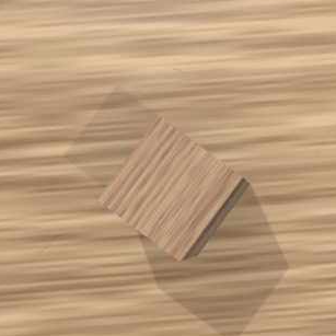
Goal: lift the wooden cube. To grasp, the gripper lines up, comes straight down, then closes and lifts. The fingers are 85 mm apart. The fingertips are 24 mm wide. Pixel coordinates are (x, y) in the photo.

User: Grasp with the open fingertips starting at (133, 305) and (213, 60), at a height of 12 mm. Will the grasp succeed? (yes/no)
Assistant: yes
